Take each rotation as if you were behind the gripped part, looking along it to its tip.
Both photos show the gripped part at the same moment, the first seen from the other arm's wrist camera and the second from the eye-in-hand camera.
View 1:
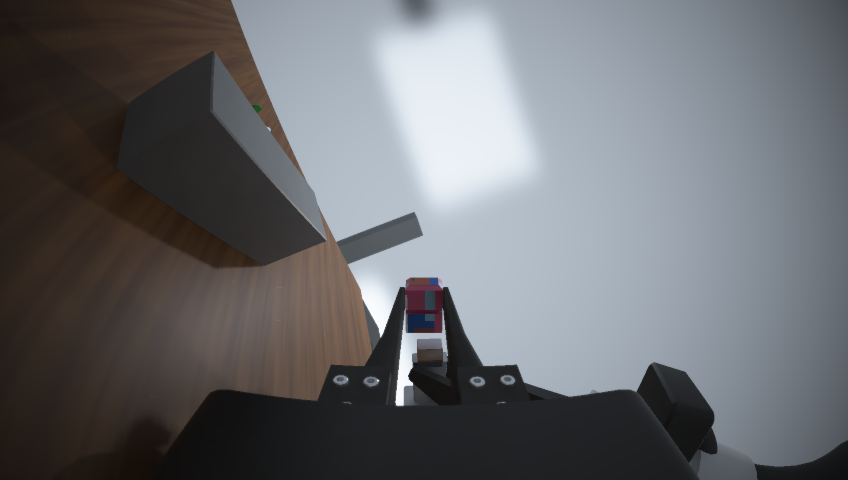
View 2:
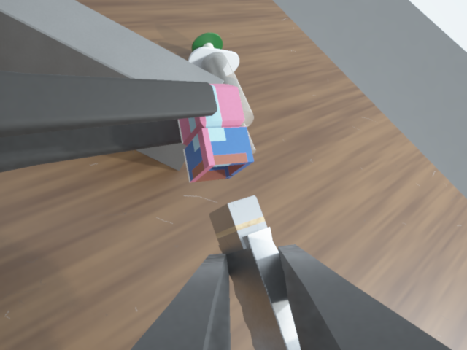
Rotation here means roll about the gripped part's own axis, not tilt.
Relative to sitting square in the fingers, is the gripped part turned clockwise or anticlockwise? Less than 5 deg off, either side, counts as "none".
clockwise
